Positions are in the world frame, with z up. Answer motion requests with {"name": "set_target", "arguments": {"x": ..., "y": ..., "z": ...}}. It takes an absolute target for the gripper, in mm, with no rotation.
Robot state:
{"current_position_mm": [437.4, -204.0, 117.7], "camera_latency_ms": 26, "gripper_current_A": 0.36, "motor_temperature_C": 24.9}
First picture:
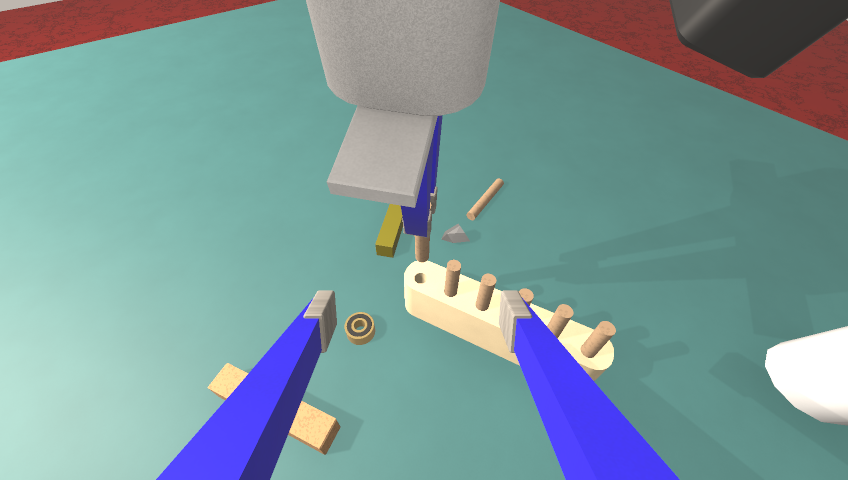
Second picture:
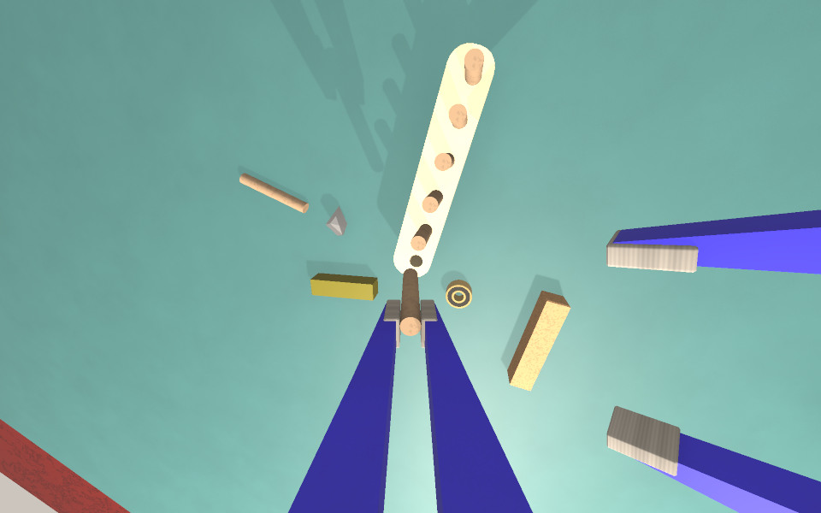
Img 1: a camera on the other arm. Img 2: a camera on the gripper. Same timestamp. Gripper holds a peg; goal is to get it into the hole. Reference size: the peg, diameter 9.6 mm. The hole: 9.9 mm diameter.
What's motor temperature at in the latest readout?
24.9 C

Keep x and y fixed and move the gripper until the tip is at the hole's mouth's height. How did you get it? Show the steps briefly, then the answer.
Now at [437.4, -204.0, 117.7]
Move by [0.0, 0.0, -29.5]
x: 437.4 + 0.0 = 437.4
y: -204.0 + 0.0 = -204.0
z: 117.7 - 29.5 = 88.2
Answer: {"name": "set_target", "arguments": {"x": 437.4, "y": -204.0, "z": 88.2}}
